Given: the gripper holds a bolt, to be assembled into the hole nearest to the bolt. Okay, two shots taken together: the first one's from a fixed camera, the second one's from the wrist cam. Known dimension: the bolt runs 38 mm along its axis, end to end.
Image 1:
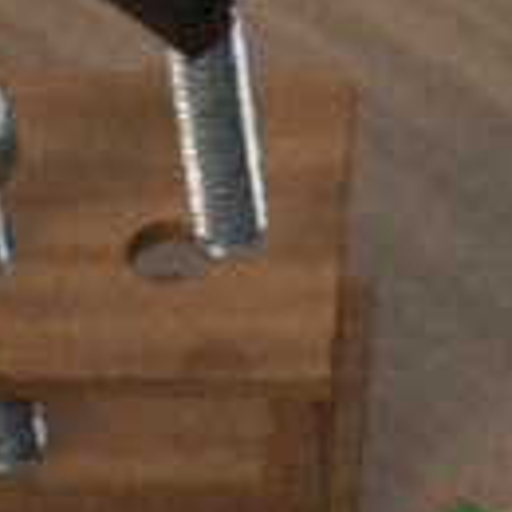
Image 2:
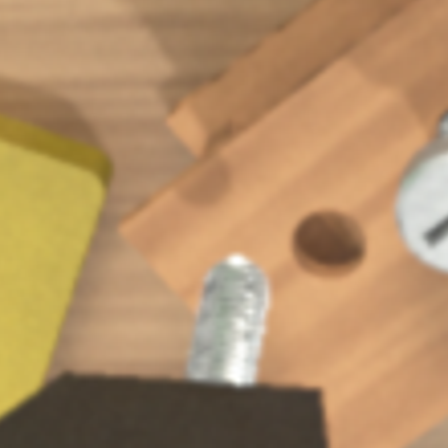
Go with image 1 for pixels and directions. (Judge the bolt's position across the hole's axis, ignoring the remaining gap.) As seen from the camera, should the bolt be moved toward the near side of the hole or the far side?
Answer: far

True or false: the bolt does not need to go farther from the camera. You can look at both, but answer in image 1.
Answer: False

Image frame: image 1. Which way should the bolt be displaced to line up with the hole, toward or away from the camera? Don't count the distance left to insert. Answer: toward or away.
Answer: away

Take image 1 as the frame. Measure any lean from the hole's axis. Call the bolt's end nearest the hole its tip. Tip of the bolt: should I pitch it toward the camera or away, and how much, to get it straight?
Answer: Away, 3°

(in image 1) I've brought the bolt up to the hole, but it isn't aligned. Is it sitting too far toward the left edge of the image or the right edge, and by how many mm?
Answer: The right edge, 4.5 mm
